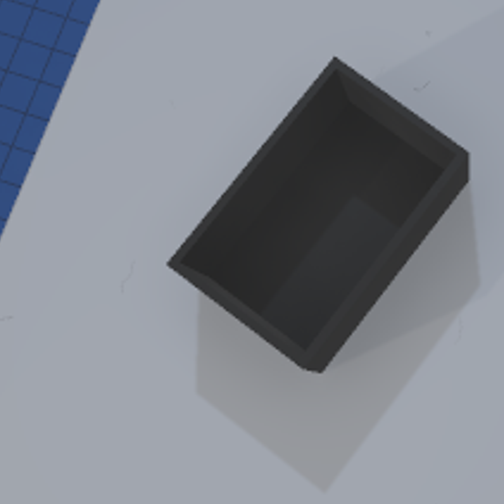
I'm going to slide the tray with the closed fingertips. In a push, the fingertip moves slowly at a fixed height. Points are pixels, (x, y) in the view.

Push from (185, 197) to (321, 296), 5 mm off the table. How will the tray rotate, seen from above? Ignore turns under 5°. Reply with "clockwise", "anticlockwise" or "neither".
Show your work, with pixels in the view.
In the view, it goes mostly right.
The center of mass is at (329, 221). Projected to the push's height, it's at (334, 227).
The push's line passes below the center of mass.
Pushing right, below the center of mass, turns it counterclockwise.
Answer: anticlockwise
